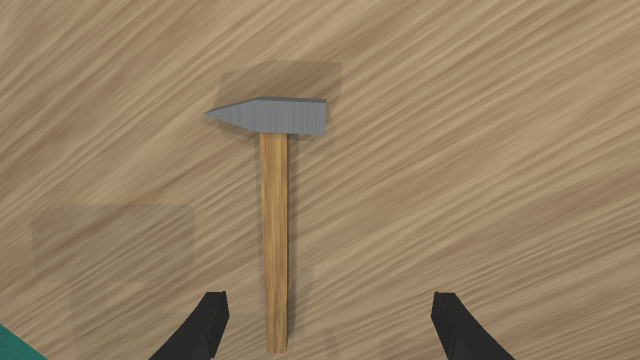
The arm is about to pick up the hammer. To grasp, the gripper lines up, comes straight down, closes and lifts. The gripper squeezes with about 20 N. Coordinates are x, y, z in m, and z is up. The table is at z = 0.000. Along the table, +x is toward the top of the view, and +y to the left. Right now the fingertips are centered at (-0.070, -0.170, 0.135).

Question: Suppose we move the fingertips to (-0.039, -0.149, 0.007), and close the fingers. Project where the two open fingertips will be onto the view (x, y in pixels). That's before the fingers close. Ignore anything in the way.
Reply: (246, 139) and (351, 138)

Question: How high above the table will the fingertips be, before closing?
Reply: 0.007 m

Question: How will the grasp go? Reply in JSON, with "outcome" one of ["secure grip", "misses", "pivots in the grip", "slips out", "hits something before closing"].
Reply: {"outcome": "secure grip"}
